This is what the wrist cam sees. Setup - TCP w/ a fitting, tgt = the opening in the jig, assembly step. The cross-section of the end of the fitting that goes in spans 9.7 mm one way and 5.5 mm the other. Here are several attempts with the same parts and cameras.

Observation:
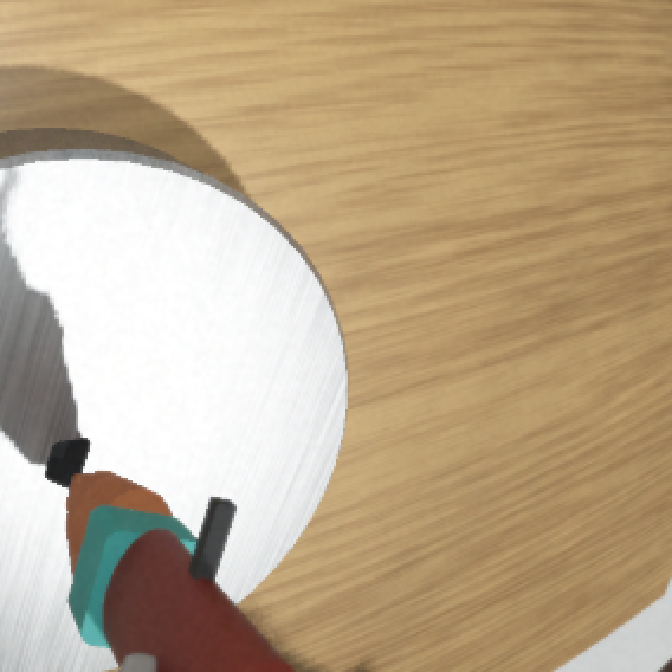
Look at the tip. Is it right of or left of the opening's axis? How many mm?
Right, 0.5 mm
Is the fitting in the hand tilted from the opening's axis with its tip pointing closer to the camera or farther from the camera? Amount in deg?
Farther, 16°
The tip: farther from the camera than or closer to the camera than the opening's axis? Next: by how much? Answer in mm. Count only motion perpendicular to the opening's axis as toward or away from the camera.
Farther, 3.5 mm
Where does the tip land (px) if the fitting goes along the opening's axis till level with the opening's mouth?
[75, 476]
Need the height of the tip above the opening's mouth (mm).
5.5 mm

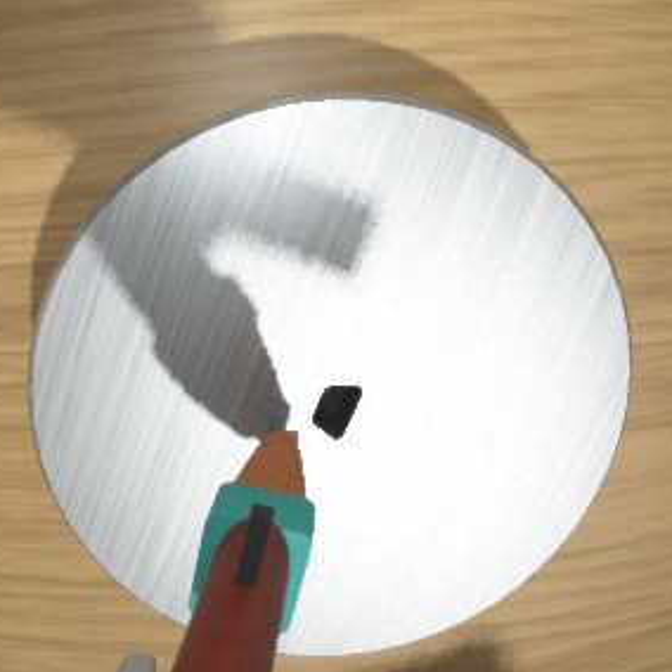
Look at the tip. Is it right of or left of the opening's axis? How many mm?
Left, 10.9 mm
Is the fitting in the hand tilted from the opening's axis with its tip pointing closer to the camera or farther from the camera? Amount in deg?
Farther, 4°
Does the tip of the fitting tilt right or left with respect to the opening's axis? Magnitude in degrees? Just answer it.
Right, 6°
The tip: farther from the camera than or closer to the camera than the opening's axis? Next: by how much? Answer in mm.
Farther, 4.2 mm
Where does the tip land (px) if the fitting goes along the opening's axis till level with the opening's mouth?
[279, 438]
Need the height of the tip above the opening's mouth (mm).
4.9 mm

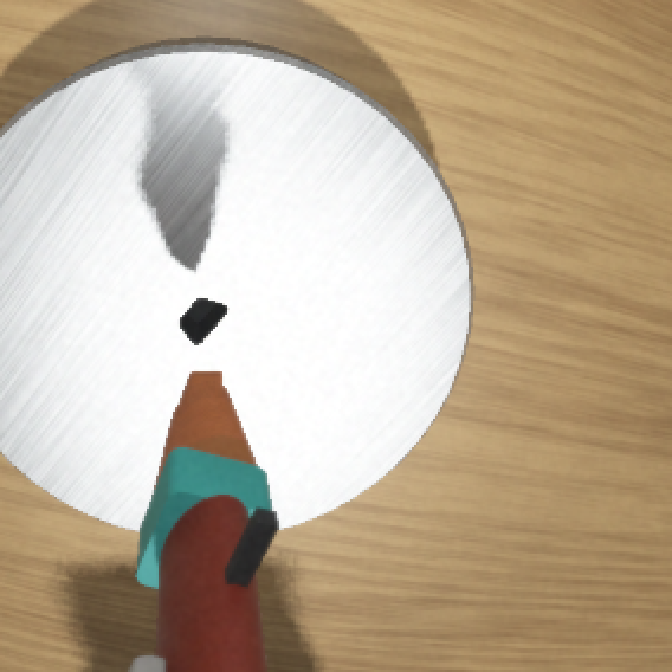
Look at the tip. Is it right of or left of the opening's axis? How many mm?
0.0 mm
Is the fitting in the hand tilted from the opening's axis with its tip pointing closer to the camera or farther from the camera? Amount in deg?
0°
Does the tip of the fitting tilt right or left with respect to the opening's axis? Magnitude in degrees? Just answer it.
Left, 2°
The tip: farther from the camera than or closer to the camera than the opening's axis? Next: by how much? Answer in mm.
Closer, 0.1 mm
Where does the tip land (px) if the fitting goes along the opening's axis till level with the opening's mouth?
[201, 318]
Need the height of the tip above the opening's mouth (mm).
29.0 mm

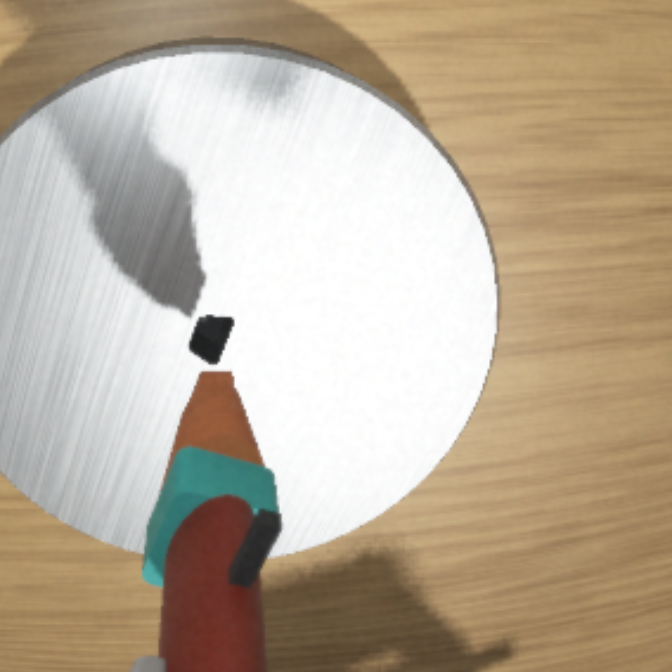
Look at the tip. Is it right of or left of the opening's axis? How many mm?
0.0 mm
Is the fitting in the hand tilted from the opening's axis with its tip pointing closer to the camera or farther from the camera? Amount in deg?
0°
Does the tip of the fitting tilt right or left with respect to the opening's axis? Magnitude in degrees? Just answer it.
0°
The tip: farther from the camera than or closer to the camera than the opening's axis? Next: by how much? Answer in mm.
0.0 mm
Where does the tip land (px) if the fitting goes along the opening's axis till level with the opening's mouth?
[209, 337]
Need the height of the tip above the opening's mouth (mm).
19.9 mm

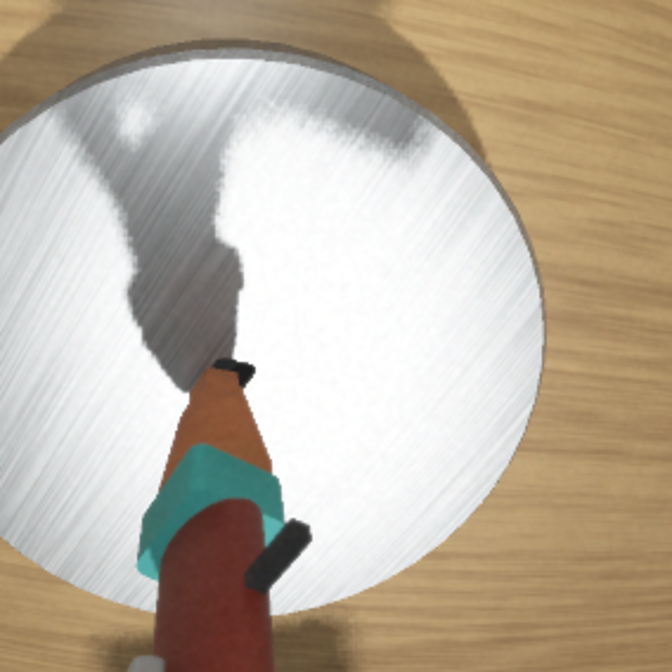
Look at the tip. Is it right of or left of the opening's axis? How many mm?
Left, 2.3 mm
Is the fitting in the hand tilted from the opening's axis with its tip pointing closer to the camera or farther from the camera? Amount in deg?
0°
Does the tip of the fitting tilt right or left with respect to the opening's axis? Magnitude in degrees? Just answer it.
0°
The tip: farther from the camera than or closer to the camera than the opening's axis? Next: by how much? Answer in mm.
Farther, 0.4 mm
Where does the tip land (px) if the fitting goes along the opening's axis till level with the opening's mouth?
[211, 385]
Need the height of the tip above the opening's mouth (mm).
0.7 mm

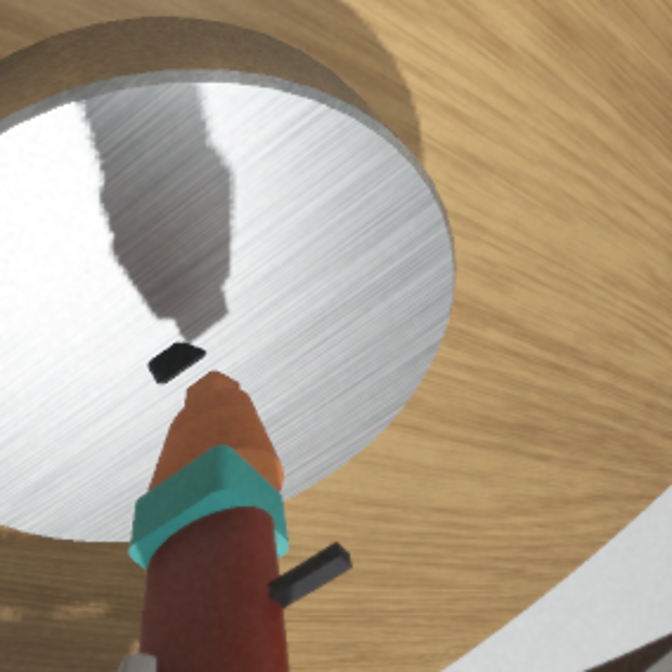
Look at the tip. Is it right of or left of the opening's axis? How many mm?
Right, 4.6 mm
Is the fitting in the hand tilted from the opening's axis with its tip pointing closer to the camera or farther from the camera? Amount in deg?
Farther, 19°
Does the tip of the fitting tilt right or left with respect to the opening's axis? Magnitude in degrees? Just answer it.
Right, 9°
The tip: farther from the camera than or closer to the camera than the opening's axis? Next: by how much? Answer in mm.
Closer, 1.8 mm
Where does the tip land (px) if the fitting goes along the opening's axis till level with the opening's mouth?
[195, 347]
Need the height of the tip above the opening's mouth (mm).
10.6 mm

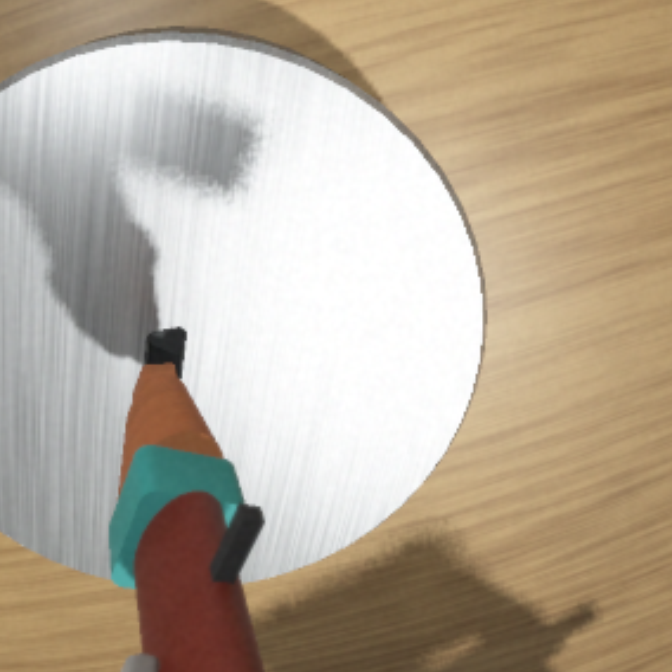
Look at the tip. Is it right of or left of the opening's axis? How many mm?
Left, 1.5 mm
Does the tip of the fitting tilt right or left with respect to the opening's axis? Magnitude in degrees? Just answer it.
Left, 9°
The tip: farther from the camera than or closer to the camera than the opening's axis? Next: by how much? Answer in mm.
Farther, 1.1 mm
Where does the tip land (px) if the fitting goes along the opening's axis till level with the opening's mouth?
[155, 358]
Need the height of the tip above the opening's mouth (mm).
9.3 mm
